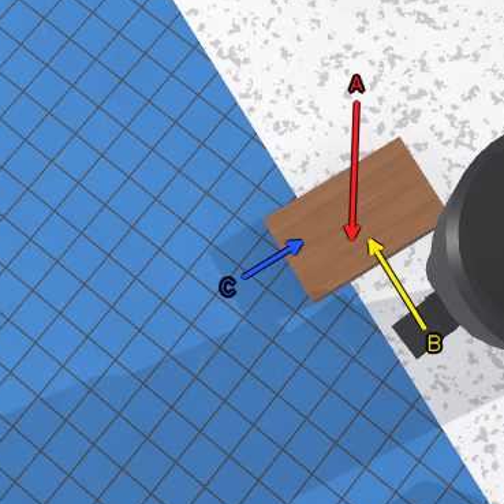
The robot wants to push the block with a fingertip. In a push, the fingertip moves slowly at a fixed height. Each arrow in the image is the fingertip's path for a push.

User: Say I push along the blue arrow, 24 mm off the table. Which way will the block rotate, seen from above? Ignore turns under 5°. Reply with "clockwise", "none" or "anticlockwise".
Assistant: none
